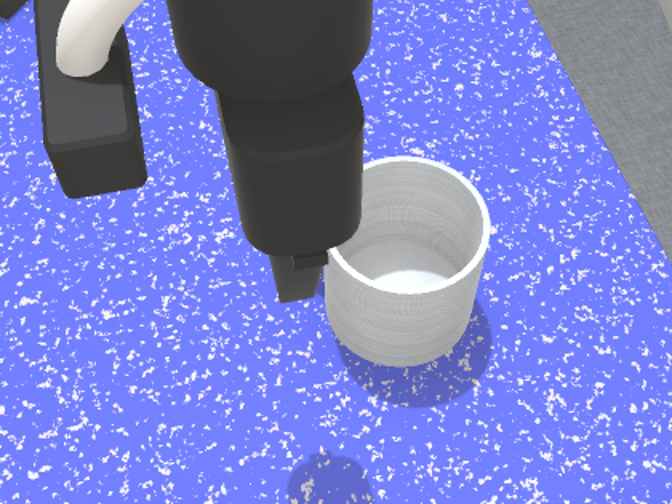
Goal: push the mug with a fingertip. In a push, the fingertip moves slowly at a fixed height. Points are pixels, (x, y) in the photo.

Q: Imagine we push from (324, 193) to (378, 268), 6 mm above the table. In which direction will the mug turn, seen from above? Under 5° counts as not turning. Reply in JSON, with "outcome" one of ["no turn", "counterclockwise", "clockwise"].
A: {"outcome": "no turn"}
